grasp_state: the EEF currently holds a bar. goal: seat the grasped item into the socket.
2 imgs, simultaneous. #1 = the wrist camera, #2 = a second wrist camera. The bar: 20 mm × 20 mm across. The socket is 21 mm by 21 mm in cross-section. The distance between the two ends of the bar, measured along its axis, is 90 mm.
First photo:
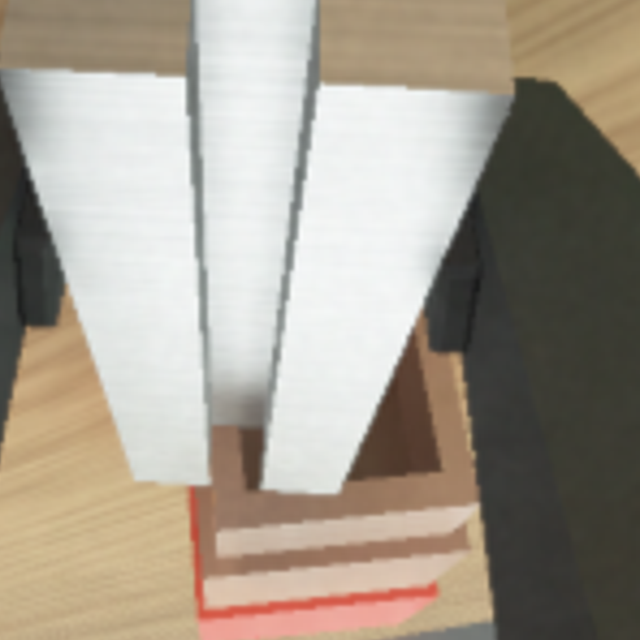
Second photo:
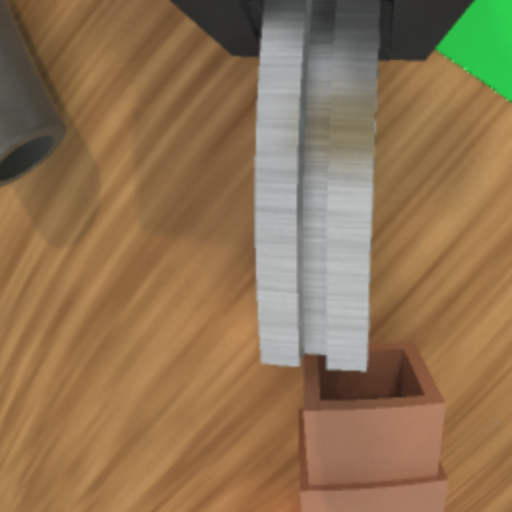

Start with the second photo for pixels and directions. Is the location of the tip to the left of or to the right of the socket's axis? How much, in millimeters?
Left, 10 mm
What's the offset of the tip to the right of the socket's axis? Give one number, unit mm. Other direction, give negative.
-10
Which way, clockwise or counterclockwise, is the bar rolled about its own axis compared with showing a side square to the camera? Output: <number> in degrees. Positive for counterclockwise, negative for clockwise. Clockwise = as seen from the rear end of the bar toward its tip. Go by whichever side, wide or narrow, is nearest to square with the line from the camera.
-8
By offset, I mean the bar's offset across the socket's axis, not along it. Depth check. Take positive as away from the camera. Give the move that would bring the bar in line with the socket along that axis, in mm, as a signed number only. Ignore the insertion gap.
+2
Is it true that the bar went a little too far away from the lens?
No
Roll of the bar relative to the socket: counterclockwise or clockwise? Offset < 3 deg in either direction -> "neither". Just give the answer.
Clockwise
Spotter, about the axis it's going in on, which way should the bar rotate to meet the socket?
Counterclockwise
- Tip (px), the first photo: (239, 380)
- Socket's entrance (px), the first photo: (328, 376)
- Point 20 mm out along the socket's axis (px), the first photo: (343, 325)
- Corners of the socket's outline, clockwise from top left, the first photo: (224, 289), (403, 272), (442, 472), (245, 492)
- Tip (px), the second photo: (319, 344)
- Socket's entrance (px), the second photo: (366, 372)
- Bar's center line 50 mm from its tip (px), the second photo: (323, 97)
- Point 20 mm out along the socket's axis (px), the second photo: (368, 290)
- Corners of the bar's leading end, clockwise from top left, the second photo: (282, 321), (369, 326), (366, 371), (261, 363)
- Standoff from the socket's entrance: 8 mm
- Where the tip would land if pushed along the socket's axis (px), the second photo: (320, 377)
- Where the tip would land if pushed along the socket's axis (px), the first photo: (239, 399)
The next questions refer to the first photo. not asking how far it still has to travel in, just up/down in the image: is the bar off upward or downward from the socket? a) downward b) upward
a
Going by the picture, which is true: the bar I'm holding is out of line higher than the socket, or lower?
lower
